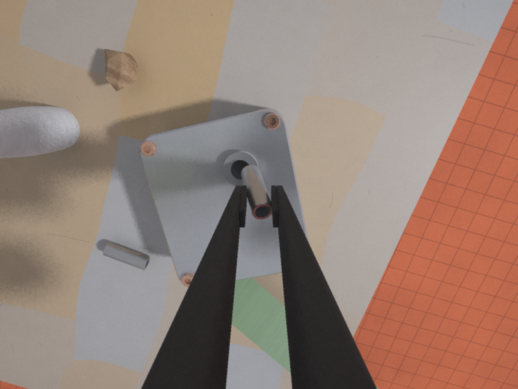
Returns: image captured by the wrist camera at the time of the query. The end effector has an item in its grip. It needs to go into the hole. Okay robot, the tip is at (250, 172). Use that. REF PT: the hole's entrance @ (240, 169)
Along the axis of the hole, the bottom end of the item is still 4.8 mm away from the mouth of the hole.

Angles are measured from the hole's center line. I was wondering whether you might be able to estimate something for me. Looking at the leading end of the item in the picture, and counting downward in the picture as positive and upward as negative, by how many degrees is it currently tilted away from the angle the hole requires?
-23°
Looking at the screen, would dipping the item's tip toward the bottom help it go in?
Yes
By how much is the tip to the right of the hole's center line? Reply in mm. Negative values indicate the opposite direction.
4.6
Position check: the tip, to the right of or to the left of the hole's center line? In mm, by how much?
Right, 4.6 mm
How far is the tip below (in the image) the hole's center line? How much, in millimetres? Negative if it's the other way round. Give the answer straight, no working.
0.3
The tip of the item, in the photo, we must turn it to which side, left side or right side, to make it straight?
right
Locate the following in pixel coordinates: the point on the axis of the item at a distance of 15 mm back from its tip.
(257, 195)
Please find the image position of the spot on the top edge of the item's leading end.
(251, 164)
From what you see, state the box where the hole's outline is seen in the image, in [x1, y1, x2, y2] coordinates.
[230, 160, 250, 179]
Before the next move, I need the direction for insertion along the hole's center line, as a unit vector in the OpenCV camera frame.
[0.05, -0.27, 0.96]
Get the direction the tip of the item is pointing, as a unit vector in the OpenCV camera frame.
[-0.20, -0.62, 0.76]
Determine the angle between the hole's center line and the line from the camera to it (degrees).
13°
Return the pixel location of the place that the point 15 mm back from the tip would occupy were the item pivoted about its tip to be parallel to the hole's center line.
(247, 181)
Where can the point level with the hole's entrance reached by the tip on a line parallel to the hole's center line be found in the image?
(251, 170)
